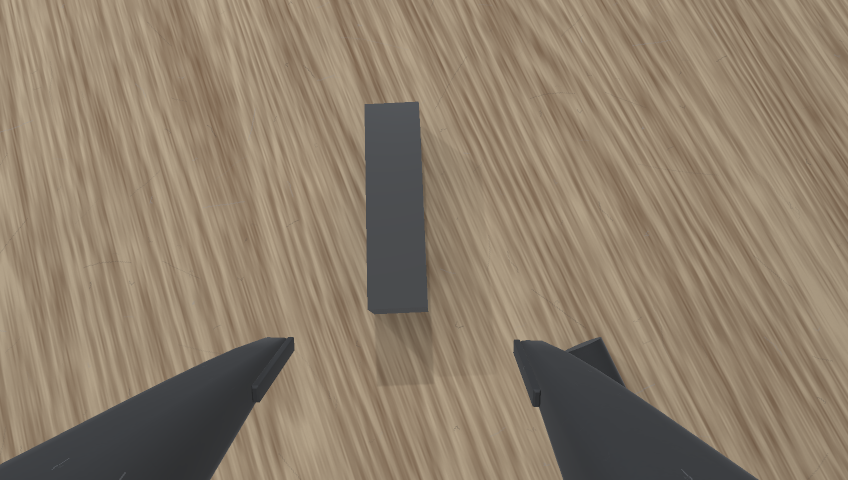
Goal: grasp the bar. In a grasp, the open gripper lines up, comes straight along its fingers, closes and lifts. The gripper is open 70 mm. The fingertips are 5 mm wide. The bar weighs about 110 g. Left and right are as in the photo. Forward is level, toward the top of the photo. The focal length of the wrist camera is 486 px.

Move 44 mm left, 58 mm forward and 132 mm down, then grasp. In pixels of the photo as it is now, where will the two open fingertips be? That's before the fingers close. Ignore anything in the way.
[289, 252] and [402, 253]

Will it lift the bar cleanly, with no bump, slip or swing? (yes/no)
no
